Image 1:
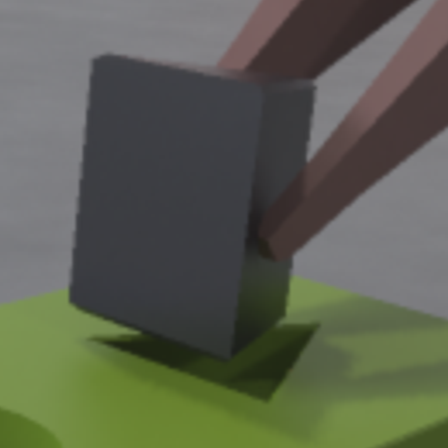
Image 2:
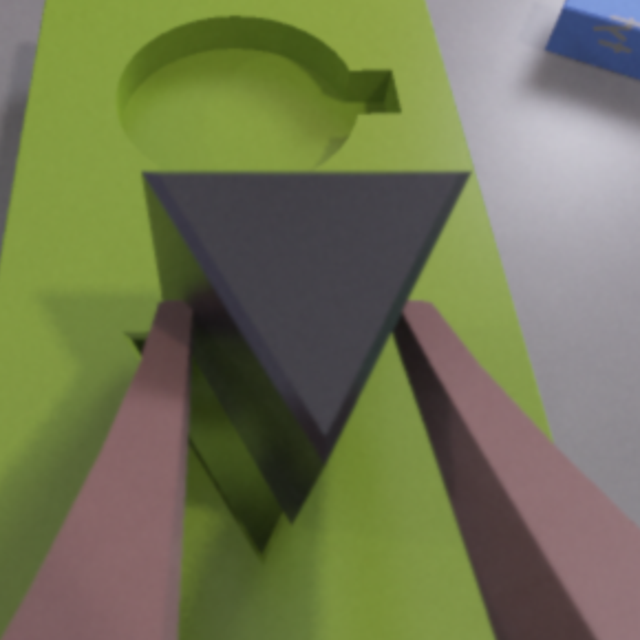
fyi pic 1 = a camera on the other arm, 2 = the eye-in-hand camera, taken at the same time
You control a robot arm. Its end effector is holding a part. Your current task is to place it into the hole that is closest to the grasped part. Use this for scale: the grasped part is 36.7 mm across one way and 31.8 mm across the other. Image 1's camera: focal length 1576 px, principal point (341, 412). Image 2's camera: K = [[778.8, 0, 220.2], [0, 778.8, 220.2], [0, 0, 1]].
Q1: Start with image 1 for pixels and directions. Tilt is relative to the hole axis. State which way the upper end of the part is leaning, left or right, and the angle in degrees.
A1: Right, 6 degrees
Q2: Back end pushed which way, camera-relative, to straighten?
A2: Toward the camera.
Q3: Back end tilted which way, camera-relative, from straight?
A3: Away from the camera.
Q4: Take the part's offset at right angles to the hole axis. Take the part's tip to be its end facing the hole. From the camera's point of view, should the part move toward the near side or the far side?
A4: Toward the near side.
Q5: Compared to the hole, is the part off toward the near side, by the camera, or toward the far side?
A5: Toward the far side, 1 mm.
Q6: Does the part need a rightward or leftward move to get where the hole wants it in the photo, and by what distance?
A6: Rightward, 5 mm
